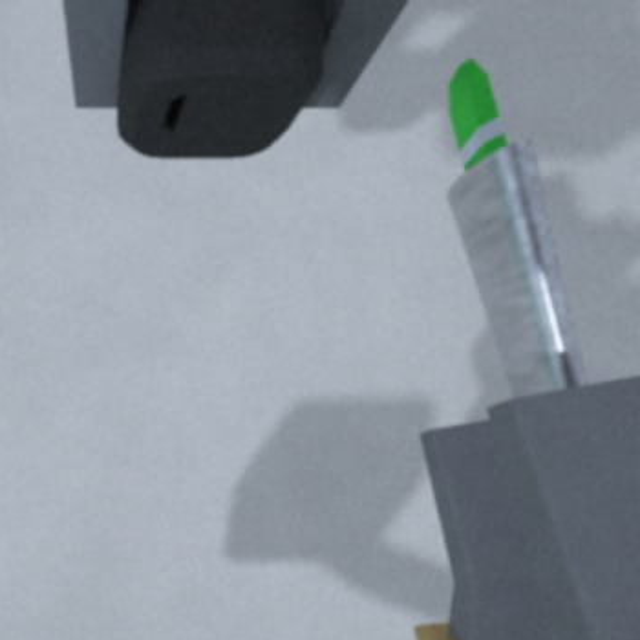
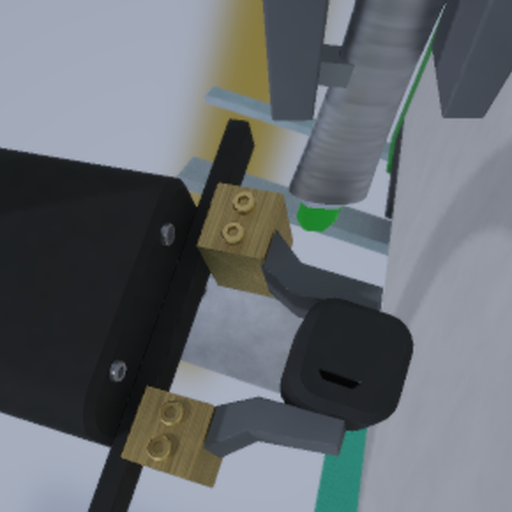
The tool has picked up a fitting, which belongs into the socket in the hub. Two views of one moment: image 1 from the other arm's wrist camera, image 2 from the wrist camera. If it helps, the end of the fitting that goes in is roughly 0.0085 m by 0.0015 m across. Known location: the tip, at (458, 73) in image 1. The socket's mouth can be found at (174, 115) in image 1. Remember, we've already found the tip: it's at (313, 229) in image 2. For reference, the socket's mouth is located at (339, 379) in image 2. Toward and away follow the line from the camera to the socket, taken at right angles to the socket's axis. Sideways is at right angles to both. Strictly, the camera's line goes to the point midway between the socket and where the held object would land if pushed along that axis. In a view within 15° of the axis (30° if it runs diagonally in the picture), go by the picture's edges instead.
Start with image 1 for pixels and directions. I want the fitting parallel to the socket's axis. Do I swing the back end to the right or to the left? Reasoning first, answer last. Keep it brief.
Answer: Tip at (458, 73)
30 mm back along its center line: (534, 342)
If it were straight, that would be at (467, 350)
The difference has a component of 73.9 px to the right
At about 11.37 px/mm, that's 73.9 / 11.37 = 6.5 mm
Its back end leans asin(6.5 / 30) = 13° that way, so its tip points to the left
So: Left

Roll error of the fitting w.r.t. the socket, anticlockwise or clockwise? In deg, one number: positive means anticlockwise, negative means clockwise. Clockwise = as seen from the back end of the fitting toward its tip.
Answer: 18

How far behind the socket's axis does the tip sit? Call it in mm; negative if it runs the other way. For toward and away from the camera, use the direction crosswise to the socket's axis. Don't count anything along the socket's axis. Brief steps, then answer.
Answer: Image 1: tip at (458, 73), socket at (174, 115)
Image 2: tip at (313, 229), socket at (339, 379)
Let g be the gap along the axis, d the offset away from image 1's camera, and s the offset to the right in image 1
s ≈ 31.6 mm
In image 1 it looks -1.4 mm out along the axis: 0.87 g + 0.48 d - 0.1 s = -1.4
In image 2 it looks 15.9 mm out along the axis: 0.3 g + 0.78 d + 0.55 s = 15.9
Solving: g = 3.9 mm, d = -3.4 mm
So: -3.4

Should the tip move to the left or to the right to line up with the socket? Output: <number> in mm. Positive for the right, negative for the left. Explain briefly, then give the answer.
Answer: Tip at (458, 73), socket at (174, 115)
Gap along the axis ≈ 3.8 mm
Pushed straight in, it lands at (457, 39)
Its miss has a component of 286.6 px to the right
Scale that way ≈ 9.08 px/mm
Offset = 286.6 / 9.08 = 31.6 mm
So: -31.6

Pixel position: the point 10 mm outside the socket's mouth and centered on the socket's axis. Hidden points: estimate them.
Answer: (174, 189)

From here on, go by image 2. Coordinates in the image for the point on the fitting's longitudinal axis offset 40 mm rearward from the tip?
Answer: (381, 51)

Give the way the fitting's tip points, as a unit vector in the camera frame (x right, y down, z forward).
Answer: [-0.11, 0.37, 0.92]

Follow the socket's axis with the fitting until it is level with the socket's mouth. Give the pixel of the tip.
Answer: (310, 237)

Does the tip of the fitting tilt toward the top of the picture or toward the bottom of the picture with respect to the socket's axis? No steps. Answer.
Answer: Down

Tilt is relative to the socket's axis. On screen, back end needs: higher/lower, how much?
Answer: Lower, 13°

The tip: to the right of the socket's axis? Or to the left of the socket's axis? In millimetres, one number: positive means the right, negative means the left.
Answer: -5.4

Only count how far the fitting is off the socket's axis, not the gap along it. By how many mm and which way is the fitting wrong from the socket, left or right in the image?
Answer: 5.4 mm left
